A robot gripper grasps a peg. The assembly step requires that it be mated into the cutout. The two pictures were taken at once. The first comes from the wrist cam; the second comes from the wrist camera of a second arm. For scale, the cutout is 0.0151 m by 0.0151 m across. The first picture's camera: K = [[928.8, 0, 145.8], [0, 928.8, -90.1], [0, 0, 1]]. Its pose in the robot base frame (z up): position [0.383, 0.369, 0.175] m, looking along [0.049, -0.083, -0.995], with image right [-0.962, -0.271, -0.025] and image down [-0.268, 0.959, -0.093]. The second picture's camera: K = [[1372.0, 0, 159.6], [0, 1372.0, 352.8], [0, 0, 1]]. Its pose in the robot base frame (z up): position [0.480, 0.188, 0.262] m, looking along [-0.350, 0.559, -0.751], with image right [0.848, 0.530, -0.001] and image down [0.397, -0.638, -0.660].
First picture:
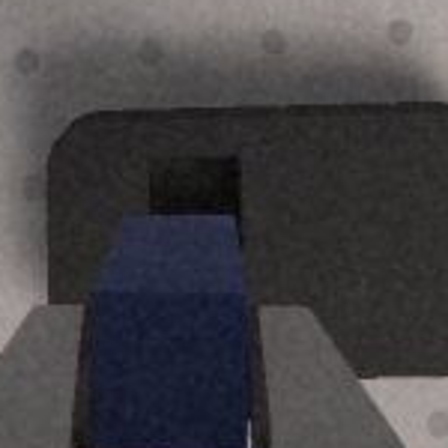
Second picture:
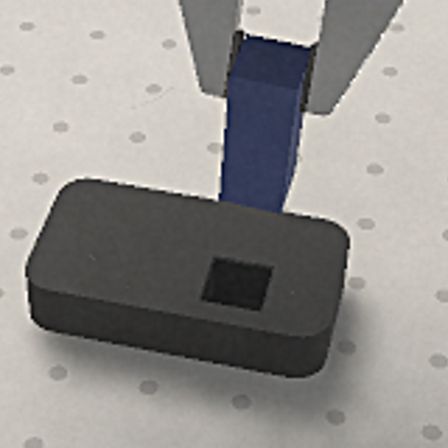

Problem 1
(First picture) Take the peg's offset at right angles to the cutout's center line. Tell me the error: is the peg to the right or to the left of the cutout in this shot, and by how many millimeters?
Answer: To the left, 3 millimeters

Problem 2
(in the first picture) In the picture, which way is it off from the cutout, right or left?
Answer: left

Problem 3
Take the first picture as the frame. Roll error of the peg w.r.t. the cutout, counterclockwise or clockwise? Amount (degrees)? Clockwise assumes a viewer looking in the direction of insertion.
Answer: Clockwise, 2°

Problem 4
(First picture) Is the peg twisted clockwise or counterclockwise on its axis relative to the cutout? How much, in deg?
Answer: Clockwise, 2°

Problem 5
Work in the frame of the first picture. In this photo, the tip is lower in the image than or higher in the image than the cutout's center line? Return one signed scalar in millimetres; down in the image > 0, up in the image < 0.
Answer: +2

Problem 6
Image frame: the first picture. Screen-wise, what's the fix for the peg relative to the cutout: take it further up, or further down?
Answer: Take it further up on the screen.

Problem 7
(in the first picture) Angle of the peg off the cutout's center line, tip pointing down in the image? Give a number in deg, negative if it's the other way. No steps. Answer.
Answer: +2

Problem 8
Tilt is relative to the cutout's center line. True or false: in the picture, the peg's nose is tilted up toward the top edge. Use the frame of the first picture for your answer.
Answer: False

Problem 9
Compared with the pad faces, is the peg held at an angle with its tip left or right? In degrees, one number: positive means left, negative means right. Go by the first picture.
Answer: -2
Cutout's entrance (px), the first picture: [194, 203]
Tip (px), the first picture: [179, 272]
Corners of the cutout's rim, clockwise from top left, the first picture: [148, 158], [237, 156], [241, 248], [150, 251]
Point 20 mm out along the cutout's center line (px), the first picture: [198, 233]
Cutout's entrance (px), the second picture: [237, 283]
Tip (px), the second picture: [257, 185]
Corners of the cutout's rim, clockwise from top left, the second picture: [215, 257], [273, 267], [261, 310], [201, 299]
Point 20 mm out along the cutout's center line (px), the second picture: [241, 224]
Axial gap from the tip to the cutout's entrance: 31 mm
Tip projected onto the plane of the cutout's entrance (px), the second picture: [250, 279]
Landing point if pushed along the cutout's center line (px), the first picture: [177, 217]

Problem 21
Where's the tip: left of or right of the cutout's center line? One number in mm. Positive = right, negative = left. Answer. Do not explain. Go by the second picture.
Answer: +3

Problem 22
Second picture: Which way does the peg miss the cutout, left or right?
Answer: right
